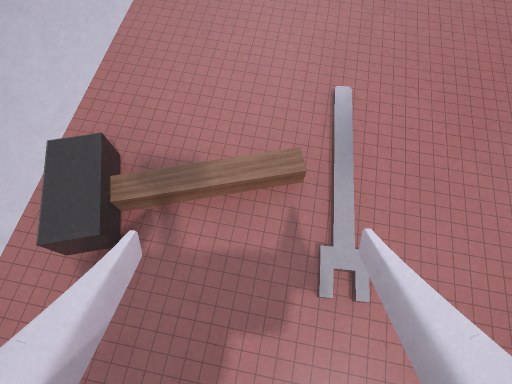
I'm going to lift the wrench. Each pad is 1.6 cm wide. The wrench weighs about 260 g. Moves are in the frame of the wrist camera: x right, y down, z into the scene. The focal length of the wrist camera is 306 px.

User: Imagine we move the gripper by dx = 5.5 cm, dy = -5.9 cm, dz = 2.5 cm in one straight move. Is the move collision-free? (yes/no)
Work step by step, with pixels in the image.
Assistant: Path of the gripper's tip: (250, 241) to (347, 131)
Height above the table: 8.8 cm to 8.8 cm
Nothing is in the way.
Answer: yes
